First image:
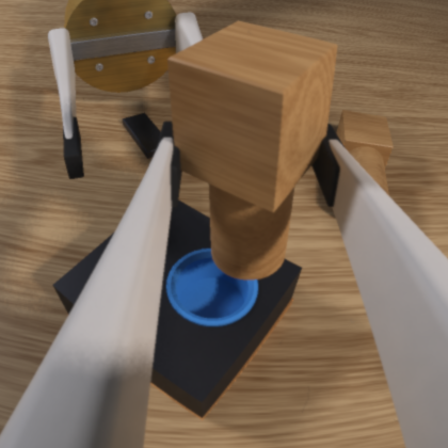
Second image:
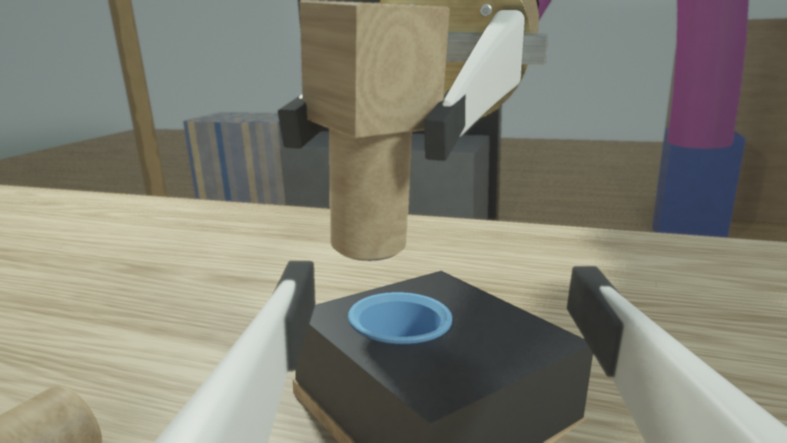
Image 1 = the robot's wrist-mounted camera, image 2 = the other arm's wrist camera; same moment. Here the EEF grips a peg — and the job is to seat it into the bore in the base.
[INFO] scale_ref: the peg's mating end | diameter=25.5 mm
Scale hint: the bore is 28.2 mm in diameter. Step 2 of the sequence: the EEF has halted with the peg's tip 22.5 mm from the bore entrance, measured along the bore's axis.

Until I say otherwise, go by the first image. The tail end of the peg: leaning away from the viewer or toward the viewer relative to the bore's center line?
Away
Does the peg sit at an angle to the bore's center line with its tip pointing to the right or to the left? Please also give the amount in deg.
3° right
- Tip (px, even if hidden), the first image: (248, 253)
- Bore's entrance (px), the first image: (212, 284)
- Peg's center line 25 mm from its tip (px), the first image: (250, 203)
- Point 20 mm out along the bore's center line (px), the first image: (213, 256)
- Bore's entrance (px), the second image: (400, 313)
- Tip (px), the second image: (368, 246)
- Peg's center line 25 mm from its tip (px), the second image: (369, 175)
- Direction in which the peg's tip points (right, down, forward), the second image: [-0.04, 0.93, 0.38]
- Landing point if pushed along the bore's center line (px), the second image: (367, 307)
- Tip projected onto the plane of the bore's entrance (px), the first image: (243, 285)
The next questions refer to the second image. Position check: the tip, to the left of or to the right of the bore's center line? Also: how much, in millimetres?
11.3 mm left
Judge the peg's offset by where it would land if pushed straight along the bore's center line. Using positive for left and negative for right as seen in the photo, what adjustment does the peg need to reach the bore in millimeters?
-11.3 mm
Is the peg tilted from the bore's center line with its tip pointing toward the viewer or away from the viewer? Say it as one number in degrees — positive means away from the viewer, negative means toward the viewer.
5
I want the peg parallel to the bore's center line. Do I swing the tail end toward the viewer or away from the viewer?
Away
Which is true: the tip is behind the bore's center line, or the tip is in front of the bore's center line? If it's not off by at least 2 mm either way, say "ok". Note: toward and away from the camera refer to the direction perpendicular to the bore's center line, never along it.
Behind
